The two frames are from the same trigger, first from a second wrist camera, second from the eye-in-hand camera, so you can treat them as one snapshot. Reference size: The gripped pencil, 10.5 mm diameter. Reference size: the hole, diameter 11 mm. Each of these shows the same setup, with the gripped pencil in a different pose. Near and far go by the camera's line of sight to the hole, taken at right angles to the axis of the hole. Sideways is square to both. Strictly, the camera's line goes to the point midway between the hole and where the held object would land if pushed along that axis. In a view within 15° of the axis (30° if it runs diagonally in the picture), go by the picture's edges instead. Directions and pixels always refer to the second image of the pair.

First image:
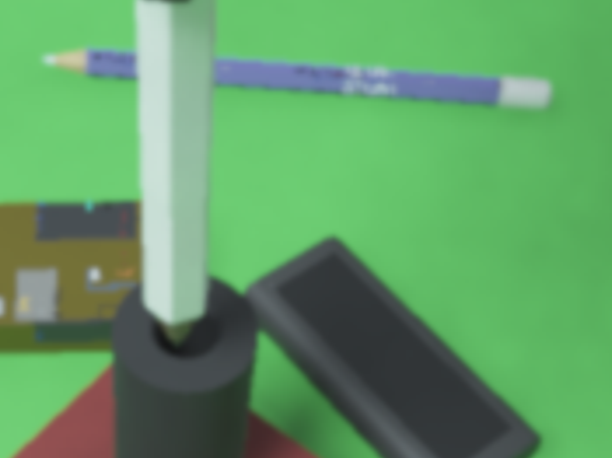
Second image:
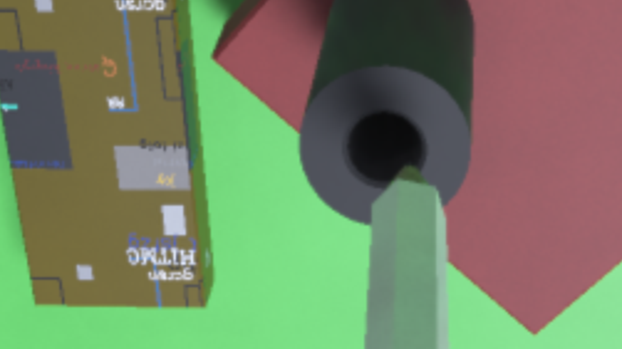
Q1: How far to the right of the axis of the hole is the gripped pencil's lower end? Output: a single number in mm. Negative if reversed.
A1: +3.9
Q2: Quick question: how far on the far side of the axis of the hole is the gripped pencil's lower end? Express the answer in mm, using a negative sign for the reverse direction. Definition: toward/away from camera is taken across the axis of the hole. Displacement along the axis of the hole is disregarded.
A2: +1.3
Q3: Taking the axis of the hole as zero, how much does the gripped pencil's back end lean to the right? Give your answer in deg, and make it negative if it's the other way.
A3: +2.4
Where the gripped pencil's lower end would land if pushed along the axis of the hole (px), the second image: [410, 161]
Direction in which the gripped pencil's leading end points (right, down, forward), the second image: [0.02, -0.62, 0.78]

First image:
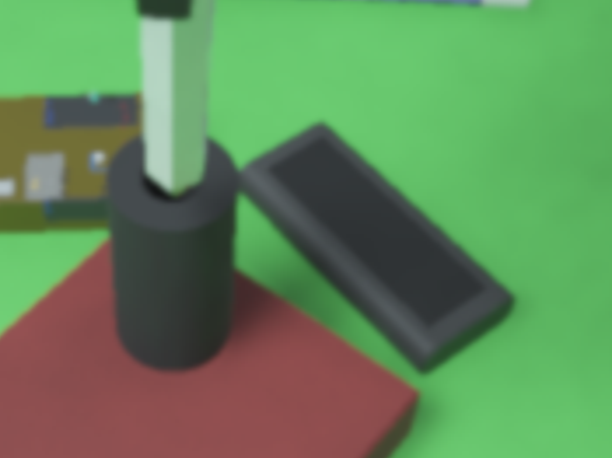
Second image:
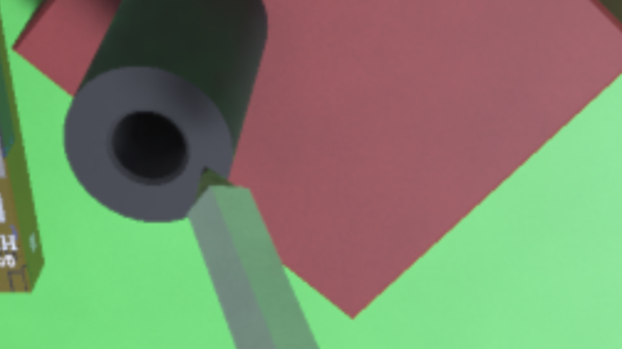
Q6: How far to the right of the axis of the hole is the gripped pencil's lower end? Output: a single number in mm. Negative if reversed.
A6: +8.9
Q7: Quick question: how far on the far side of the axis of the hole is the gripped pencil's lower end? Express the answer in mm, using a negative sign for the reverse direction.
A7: -3.9
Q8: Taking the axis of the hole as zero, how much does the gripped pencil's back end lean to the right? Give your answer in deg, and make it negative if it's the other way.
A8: +17.2
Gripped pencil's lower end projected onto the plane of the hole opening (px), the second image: [212, 146]
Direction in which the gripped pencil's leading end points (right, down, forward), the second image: [-0.27, -0.60, 0.75]

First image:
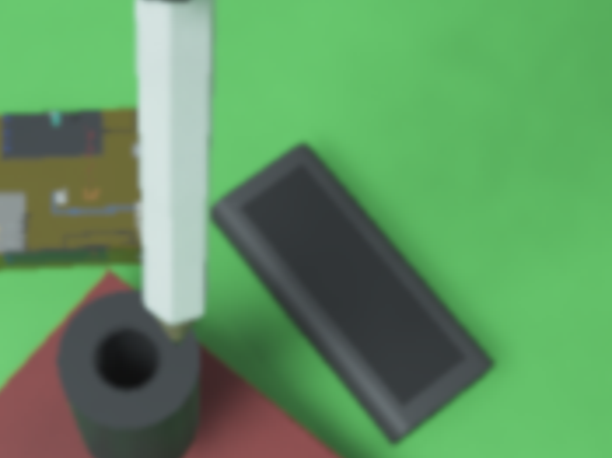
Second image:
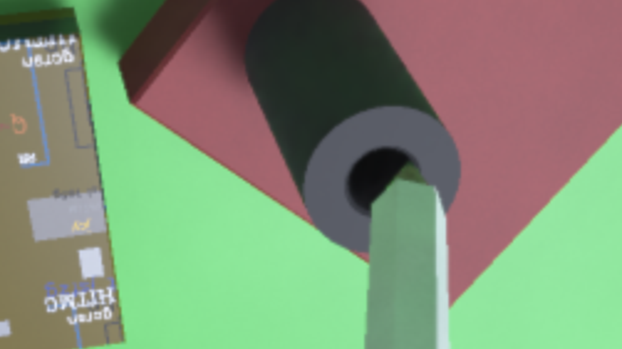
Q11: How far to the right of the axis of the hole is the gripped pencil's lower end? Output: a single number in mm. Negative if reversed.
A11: +4.7
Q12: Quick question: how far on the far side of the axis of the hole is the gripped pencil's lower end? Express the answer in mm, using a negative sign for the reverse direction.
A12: -7.4
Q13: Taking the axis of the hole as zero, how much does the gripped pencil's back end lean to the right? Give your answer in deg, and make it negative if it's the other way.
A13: -13.8
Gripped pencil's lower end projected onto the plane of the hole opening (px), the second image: [389, 129]
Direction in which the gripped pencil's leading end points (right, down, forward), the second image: [0.02, -0.62, 0.78]

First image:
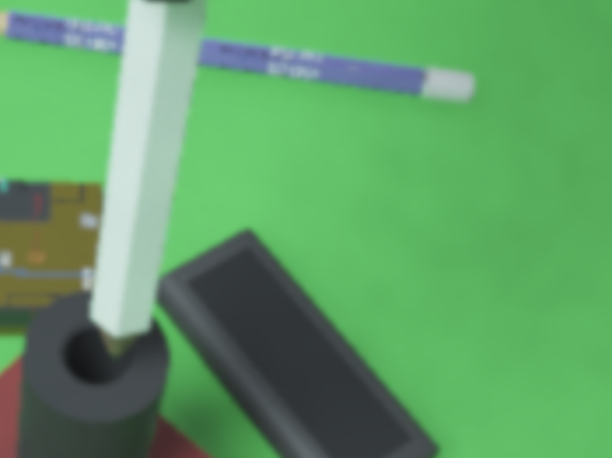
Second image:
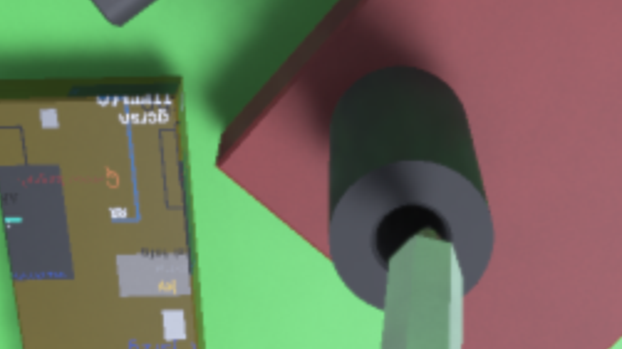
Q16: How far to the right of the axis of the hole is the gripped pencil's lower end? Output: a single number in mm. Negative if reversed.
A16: +2.7
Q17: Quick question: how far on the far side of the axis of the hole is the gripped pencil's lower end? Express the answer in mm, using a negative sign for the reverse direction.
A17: -2.5
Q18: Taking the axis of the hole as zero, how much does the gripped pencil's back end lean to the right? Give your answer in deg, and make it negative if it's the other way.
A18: -4.3
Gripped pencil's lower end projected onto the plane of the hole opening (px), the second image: [426, 222]
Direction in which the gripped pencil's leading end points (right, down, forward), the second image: [0.05, -0.52, 0.85]

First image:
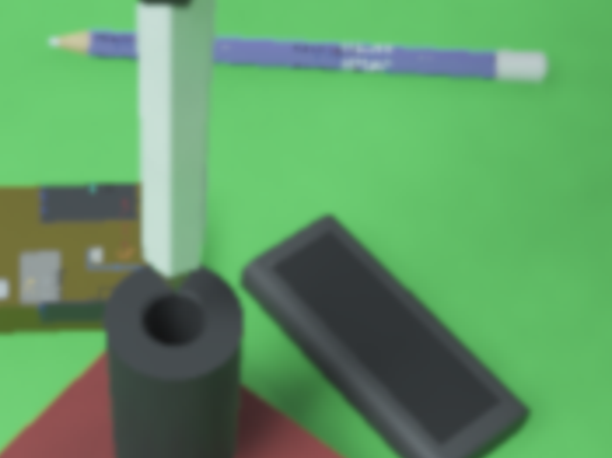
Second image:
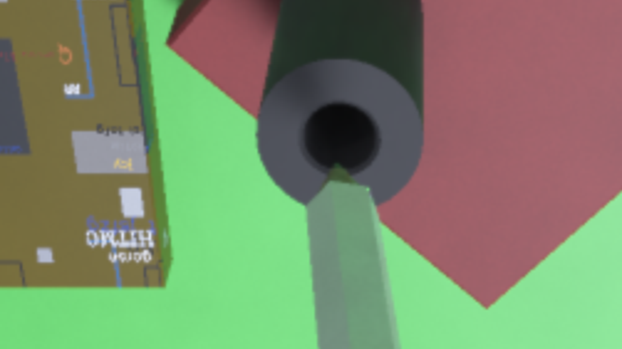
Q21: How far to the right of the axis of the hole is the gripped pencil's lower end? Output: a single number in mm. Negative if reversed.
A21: 0.0
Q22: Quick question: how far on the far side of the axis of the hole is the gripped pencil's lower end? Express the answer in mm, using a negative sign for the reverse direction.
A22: 0.0
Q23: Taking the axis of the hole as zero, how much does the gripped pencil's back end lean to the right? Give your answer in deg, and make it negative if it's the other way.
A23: +5.9
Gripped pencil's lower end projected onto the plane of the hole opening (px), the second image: [339, 139]
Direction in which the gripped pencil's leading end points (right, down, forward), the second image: [-0.08, -0.62, 0.78]
